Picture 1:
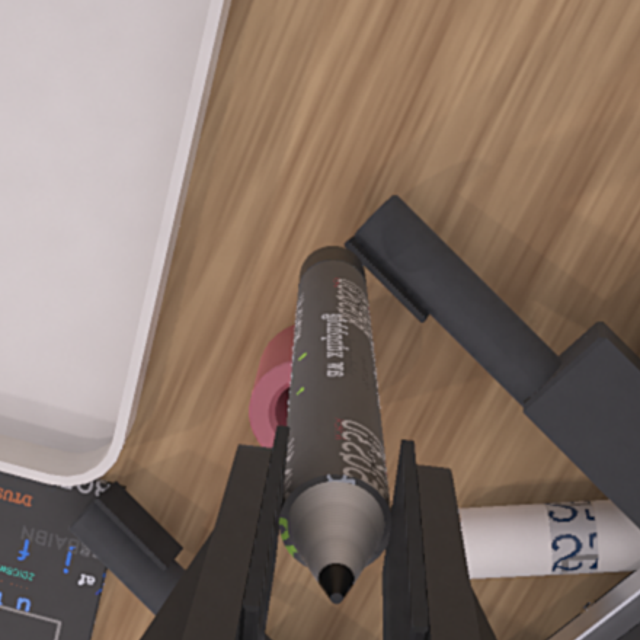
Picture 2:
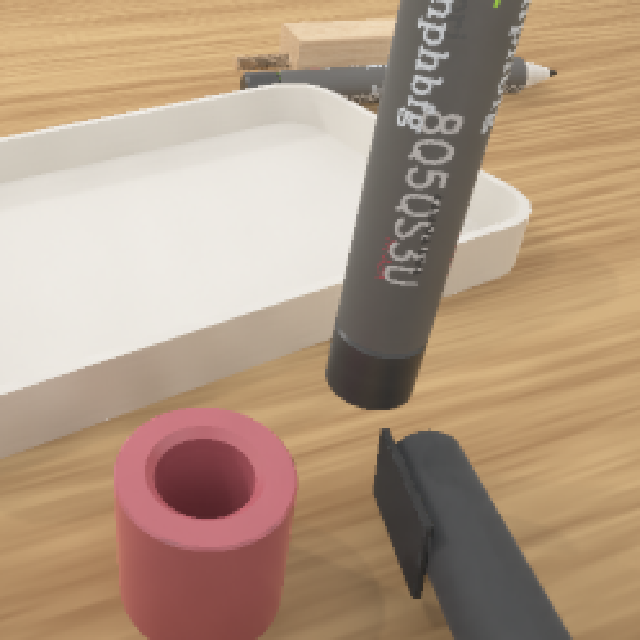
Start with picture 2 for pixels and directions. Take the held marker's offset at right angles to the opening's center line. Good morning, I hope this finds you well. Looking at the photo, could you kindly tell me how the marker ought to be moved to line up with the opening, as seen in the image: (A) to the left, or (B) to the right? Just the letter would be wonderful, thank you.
A

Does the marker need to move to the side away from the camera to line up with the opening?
No

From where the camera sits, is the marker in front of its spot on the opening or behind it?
behind

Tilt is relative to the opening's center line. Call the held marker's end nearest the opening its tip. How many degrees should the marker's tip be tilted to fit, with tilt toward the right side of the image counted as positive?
2°
